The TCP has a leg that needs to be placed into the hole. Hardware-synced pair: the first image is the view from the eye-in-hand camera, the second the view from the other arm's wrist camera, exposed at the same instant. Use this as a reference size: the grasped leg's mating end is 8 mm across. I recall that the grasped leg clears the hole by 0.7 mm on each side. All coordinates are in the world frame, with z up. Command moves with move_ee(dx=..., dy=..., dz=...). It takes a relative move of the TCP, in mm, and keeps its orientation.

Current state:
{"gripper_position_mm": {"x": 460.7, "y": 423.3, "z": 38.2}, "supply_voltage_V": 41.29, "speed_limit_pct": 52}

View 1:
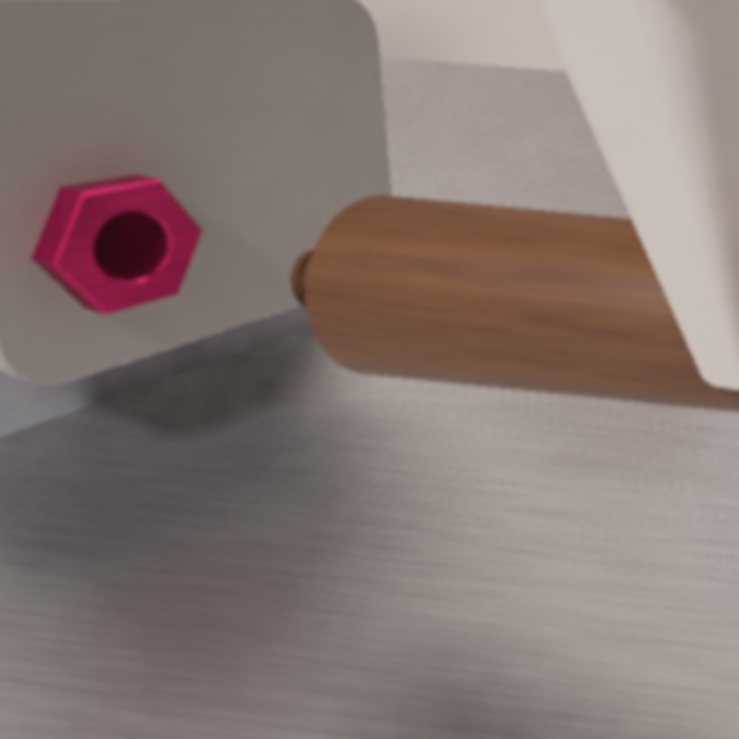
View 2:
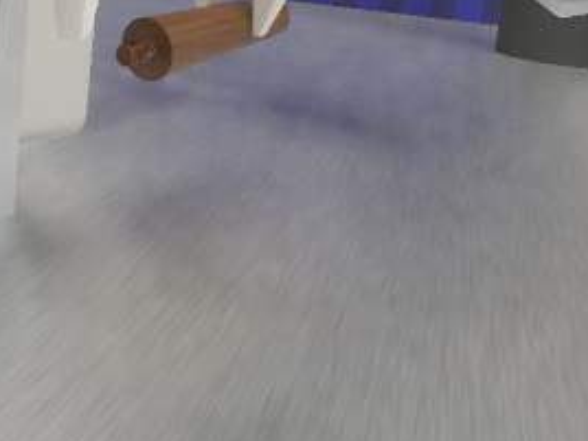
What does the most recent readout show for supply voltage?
41.29 V
